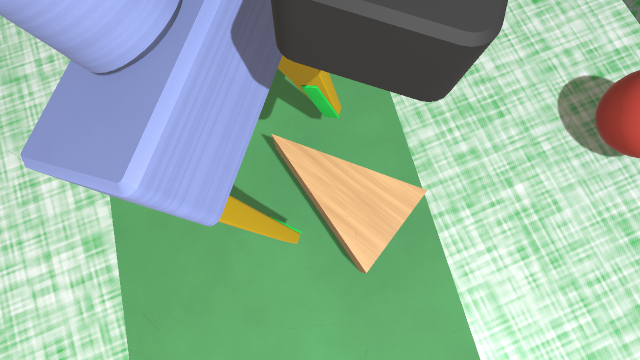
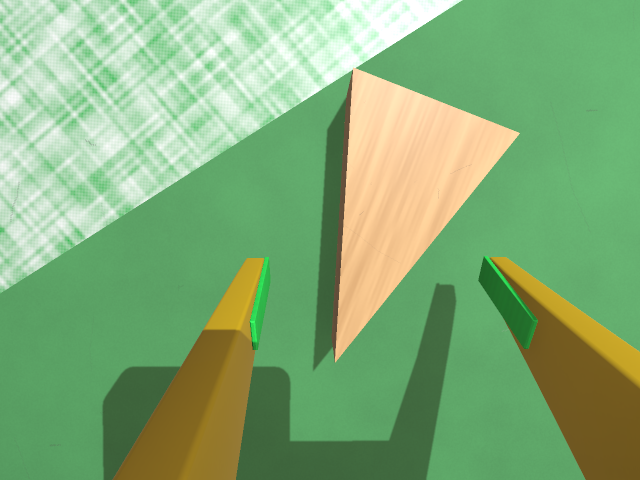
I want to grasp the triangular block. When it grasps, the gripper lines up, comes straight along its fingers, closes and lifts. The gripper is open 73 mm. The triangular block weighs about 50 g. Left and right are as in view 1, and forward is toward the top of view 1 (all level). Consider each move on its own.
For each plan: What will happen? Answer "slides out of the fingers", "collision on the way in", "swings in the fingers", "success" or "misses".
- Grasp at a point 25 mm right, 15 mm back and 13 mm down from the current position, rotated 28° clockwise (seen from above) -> success
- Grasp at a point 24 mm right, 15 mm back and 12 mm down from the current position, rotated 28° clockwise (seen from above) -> success
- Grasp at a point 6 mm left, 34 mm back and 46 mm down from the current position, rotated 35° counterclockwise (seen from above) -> collision on the way in
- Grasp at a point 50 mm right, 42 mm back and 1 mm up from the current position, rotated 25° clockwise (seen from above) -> slides out of the fingers
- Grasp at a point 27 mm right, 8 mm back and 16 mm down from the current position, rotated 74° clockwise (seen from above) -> collision on the way in
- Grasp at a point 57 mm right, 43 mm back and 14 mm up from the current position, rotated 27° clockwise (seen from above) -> misses
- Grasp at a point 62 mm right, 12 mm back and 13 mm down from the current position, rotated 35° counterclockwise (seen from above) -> slides out of the fingers
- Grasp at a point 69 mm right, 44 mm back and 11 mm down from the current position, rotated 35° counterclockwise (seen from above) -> collision on the way in
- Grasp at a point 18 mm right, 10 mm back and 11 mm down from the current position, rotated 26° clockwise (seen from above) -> success
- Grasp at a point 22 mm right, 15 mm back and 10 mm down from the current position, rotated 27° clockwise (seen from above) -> success
